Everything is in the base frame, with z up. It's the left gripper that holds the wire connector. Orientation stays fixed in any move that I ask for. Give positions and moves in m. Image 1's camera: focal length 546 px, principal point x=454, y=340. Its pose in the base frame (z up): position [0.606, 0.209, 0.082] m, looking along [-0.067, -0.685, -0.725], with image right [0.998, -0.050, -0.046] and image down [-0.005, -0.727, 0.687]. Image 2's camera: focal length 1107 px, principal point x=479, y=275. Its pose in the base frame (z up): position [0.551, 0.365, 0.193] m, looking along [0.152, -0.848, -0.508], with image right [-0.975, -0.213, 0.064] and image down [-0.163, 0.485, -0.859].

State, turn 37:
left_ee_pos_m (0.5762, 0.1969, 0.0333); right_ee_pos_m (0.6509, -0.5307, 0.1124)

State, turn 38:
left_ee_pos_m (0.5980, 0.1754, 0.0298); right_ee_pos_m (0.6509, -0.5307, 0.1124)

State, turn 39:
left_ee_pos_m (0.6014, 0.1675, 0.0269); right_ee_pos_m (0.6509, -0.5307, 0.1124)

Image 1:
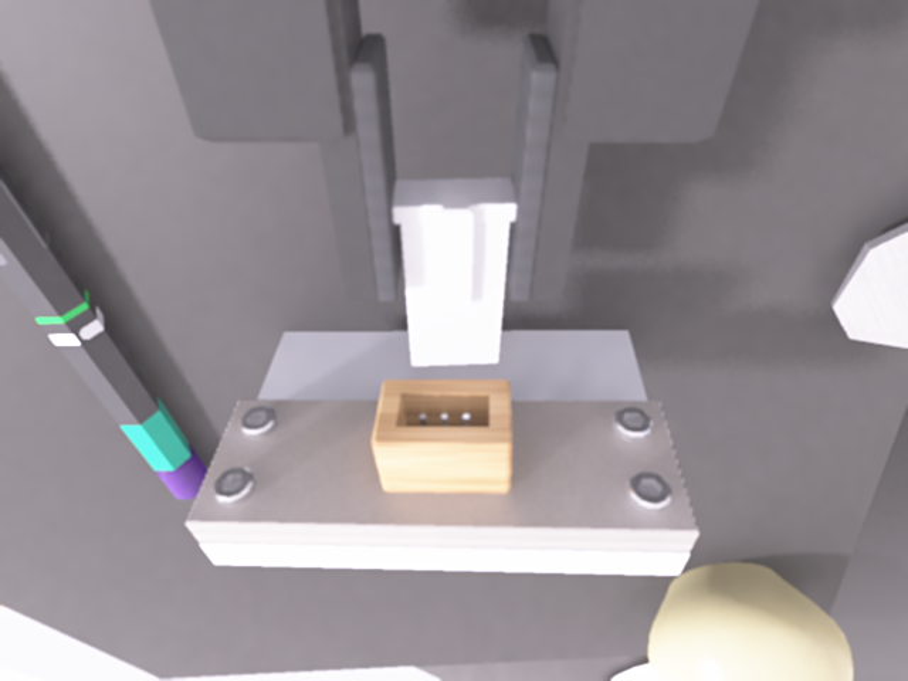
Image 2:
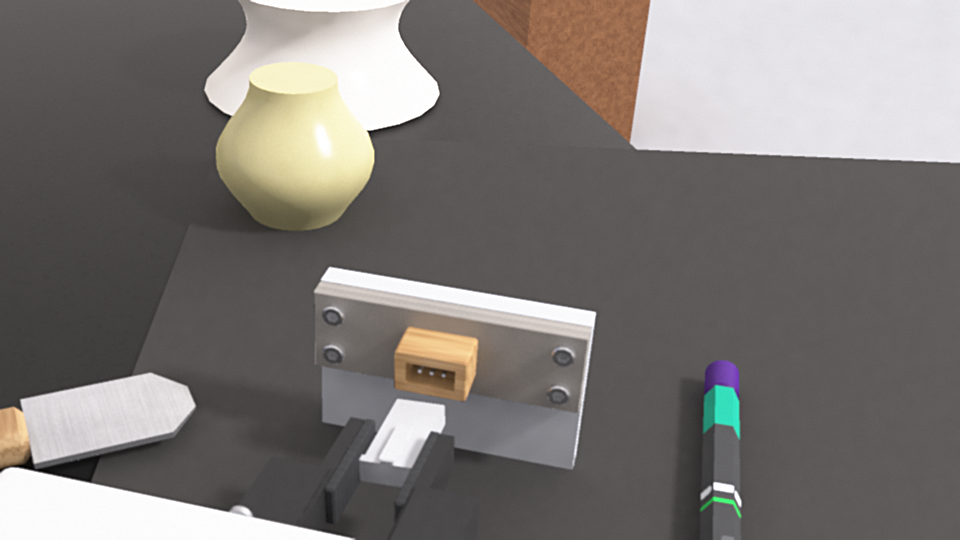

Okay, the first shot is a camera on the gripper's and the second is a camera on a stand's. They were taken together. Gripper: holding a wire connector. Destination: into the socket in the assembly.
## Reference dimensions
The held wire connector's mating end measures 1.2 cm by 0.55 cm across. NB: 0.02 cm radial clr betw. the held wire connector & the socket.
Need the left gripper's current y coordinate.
0.1675
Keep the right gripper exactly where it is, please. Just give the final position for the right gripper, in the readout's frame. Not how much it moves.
(0.6509, -0.5307, 0.1124)
